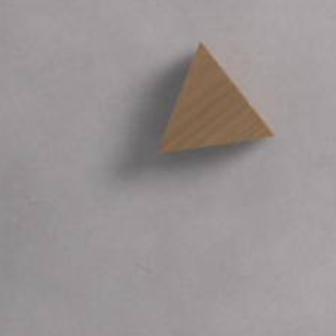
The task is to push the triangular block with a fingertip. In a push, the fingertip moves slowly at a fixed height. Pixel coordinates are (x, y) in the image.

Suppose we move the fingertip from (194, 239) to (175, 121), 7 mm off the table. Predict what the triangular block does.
It slides, and turns clockwise by about 30° (seen from above).
